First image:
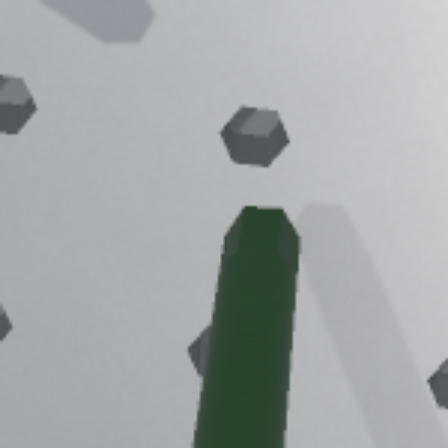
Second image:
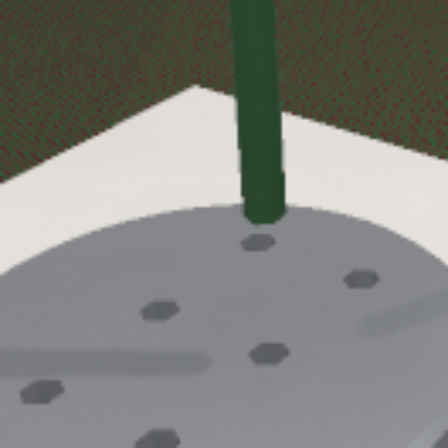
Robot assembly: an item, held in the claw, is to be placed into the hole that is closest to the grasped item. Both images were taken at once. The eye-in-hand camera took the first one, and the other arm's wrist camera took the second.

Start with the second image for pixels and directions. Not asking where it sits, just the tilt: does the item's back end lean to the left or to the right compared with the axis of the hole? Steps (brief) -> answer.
Tip at (264, 217)
30 mm back along its center line: (254, 47)
If it were straight, that would be at (247, 51)
The difference has a component of 8.2 px to the right
At about 6.77 px/mm, that's 8.2 / 6.77 = 1.2 mm
Its back end leans asin(1.2 / 30) = 2° that way, so its tip points to the left
So: Right
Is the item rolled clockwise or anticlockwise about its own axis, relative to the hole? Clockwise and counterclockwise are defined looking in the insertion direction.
Anticlockwise
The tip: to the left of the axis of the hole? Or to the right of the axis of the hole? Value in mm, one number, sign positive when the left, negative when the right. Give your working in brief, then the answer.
Tip at (264, 217), hole at (269, 353)
Gap along the axis ≈ 29.1 mm
Pushed straight in, it lands at (280, 358)
Its miss has a component of 10.5 px to the right
Scale that way ≈ 5.95 px/mm
Offset = 10.5 / 5.95 = 1.8 mm
So: -1.8
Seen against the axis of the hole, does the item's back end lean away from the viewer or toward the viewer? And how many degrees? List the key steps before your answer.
If it were straight, the item would be seen about 59° from end-on
It's seen about 61° from end-on
Its back end leans 61 - 59 = 2° away from the viewer, so its tip points toward the viewer
So: Away, 2°
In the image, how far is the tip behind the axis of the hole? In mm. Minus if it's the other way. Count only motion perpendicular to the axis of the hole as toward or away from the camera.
-1.8
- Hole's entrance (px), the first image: (254, 136)
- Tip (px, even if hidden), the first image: (262, 235)
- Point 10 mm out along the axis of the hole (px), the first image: (255, 175)
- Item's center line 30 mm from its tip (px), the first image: (244, 395)
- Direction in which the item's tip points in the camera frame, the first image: [0.09, -0.41, 0.91]
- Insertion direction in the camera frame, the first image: [0.03, -0.42, 0.91]
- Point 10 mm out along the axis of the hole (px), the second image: (263, 307)
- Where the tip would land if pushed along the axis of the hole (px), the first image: (258, 114)
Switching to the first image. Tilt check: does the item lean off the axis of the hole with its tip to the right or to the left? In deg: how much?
Right, 3°
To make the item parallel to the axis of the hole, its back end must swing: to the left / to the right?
Right
